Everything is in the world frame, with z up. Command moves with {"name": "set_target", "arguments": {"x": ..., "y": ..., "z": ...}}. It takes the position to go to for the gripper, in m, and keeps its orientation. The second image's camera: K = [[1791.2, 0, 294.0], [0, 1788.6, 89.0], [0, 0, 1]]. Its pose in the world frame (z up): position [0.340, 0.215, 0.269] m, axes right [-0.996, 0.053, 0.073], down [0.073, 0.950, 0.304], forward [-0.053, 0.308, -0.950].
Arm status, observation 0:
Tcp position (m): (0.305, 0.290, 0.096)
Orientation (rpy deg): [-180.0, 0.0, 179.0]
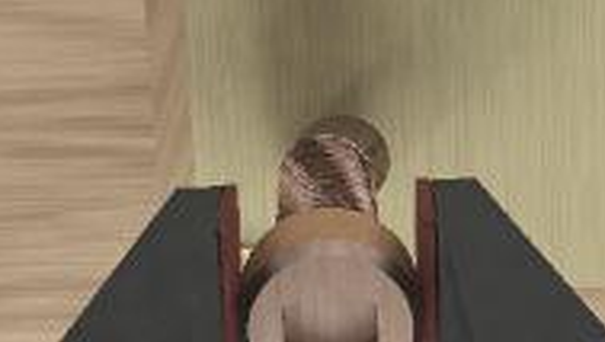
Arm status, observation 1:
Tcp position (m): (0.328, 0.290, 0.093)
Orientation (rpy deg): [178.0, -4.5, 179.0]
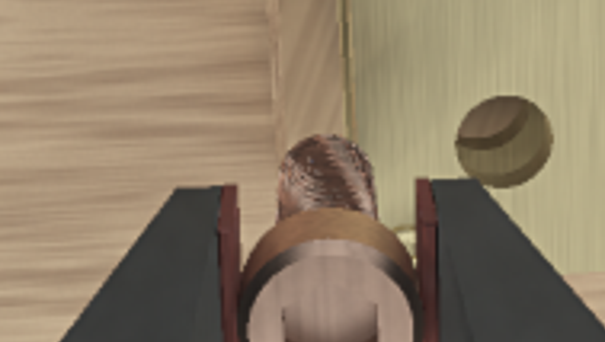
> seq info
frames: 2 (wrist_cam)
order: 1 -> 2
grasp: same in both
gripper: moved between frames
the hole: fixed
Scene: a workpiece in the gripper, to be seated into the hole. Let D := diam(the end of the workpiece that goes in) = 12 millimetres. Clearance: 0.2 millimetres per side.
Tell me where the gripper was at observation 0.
(0.305, 0.290, 0.096)
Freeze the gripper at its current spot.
{"name": "set_target", "arguments": {"x": 0.328, "y": 0.290, "z": 0.093}}
